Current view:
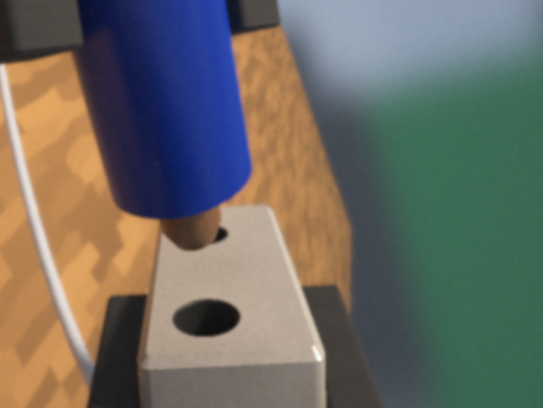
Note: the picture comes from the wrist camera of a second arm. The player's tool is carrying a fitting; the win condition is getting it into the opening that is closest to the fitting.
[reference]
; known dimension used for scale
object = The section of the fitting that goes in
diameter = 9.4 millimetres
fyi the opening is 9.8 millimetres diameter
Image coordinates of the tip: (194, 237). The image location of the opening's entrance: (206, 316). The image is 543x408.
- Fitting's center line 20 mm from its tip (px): (168, 121)
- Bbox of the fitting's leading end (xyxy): [174, 225, 214, 251]
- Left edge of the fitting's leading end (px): (174, 241)
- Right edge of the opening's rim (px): (238, 315)
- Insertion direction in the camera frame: [0.05, 0.98, 0.17]
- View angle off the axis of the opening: 58°
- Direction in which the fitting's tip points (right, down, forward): [0.18, 0.91, 0.38]
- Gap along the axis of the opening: 12 mm
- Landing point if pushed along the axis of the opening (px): (198, 312)
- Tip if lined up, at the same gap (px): (202, 241)
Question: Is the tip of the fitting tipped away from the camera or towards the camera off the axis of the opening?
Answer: Away
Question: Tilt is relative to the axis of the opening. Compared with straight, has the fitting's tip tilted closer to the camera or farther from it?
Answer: Farther from the camera.
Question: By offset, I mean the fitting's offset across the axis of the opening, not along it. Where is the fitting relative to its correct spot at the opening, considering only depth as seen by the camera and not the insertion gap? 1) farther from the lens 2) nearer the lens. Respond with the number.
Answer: 1
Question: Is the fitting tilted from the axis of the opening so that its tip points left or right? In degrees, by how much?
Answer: 8° right
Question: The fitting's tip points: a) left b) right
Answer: b
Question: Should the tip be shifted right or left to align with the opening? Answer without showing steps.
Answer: Right
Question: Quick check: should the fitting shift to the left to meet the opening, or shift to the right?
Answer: It should shift to the right.
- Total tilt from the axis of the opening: 15°
